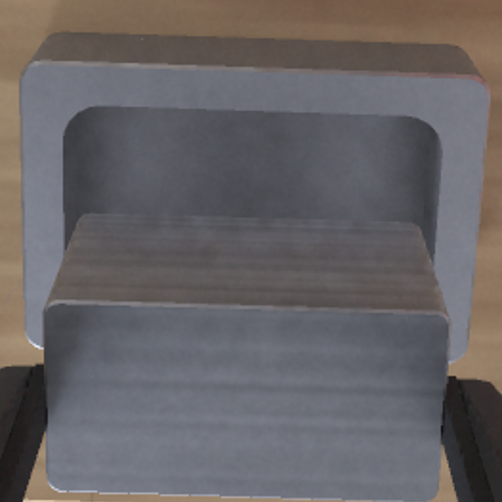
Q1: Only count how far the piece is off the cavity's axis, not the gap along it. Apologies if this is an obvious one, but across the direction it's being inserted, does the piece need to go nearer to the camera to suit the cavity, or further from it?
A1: nearer
